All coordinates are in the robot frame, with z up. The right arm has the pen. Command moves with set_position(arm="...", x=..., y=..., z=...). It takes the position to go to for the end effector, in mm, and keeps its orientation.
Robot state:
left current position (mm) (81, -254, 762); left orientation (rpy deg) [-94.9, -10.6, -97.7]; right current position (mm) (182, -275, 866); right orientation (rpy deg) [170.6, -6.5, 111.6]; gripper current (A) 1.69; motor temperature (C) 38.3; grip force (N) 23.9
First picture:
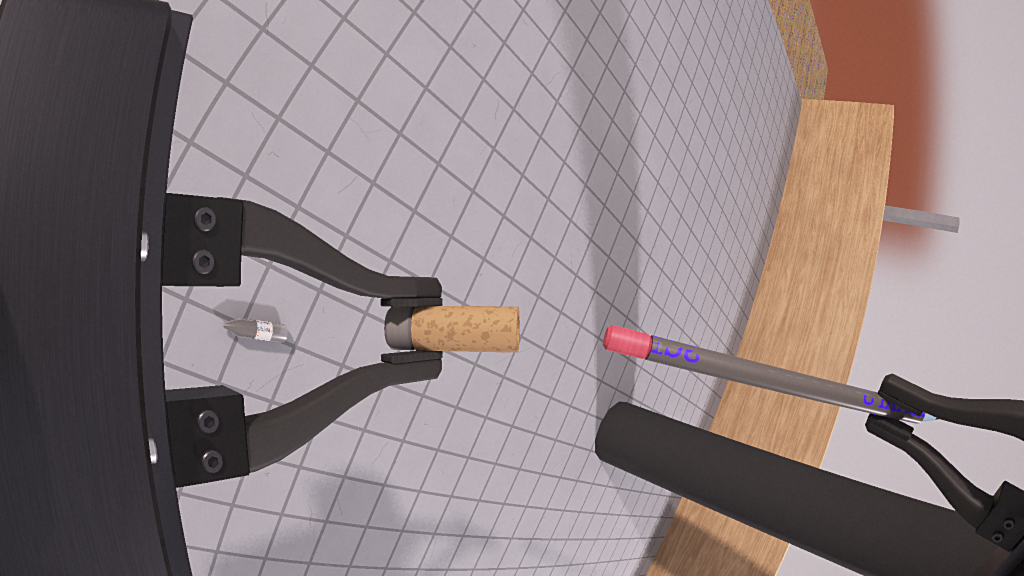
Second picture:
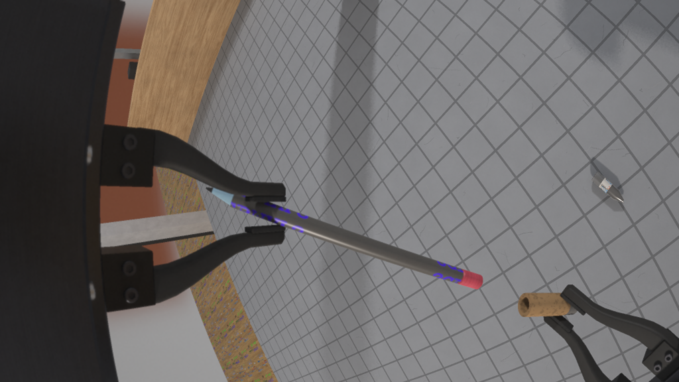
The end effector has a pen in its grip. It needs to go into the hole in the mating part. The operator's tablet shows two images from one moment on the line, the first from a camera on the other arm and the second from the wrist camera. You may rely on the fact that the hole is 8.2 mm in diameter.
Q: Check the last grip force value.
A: 23.9 N

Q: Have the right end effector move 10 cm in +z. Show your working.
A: Now at (182, -275, 866)
Move by (0, 0, 100)
x: 182 + 0 = 182
y: -275 + 0 = -275
z: 866 + 100 = 966
Answer: set_position(arm="right", x=182, y=-275, z=966)
